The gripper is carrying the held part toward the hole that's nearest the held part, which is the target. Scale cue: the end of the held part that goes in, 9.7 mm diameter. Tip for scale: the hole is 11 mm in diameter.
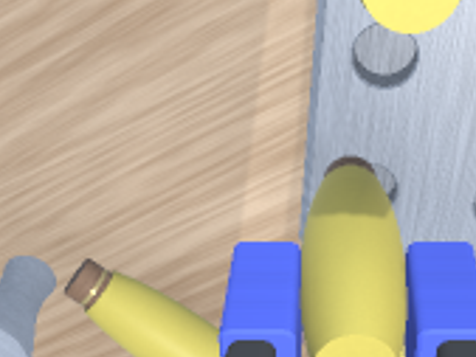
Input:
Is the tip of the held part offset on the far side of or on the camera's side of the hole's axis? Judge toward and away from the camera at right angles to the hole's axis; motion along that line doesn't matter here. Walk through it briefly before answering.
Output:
Leading end at (350, 178), hole at (367, 190)
Gap along the axis ≈ 2.1 mm
Pushed straight in, it lands at (350, 173)
Its miss has a component of 16.3 px towards the camera
Scale that way ≈ 4.77 px/mm
Offset = 16.3 / 4.77 = 3.4 mm
Answer: Camera's side
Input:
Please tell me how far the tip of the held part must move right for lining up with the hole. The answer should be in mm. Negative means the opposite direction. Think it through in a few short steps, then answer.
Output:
Leading end at (350, 178), hole at (367, 190)
Gap along the axis ≈ 2.1 mm
Pushed straight in, it lands at (350, 173)
Its miss has a component of 18.1 px left
Scale that way ≈ 5.32 px/mm
Offset = 18.1 / 5.32 = 3.4 mm
Answer: +3.4
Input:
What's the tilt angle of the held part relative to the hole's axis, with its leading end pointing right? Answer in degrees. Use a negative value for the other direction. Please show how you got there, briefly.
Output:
Leading end at (350, 178)
50 mm back along its center line: (354, 347)
If it were straight, that would be at (336, 345)
The difference has a component of 18.2 px right
At about 7.17 px/mm, that's 18.2 / 7.17 = 2.5 mm
Its rear end leans asin(2.5 / 50) = 3° that way, so its leading end points left
Answer: -3
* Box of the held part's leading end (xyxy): [325, 155, 374, 200]
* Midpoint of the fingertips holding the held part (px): (352, 288)
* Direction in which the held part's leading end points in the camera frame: [0.00, -0.61, 0.79]
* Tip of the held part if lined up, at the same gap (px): (367, 195)
